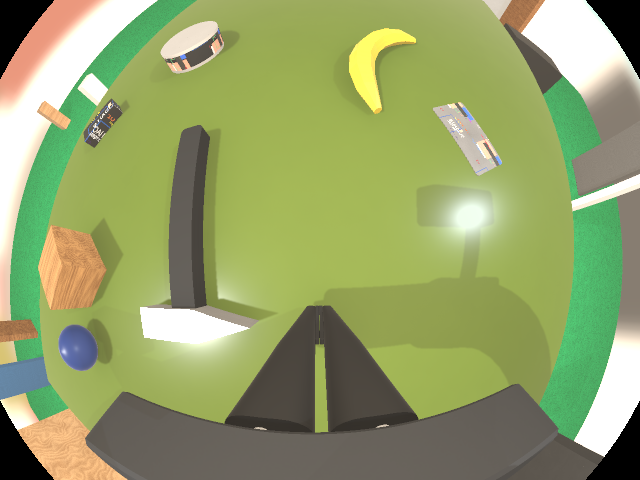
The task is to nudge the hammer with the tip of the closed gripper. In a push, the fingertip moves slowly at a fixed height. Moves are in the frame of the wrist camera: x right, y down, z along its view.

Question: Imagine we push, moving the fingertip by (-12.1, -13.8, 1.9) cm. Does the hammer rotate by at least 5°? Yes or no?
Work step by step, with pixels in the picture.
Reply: The push goes from (318, 307) to (190, 143).
In the picture, it goes mostly up.
The center of mass is at (185, 312). Projected to the push's height, it's at (189, 311).
The push's line passes right of the center of mass.
Pushing up, right of the center of mass, turns it counterclockwise.
Answer: Yes

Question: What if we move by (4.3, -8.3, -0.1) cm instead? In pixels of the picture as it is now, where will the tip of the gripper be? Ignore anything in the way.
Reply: (379, 190)

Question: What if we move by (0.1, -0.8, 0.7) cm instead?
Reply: (320, 294)

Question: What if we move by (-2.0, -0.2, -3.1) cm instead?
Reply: (283, 320)
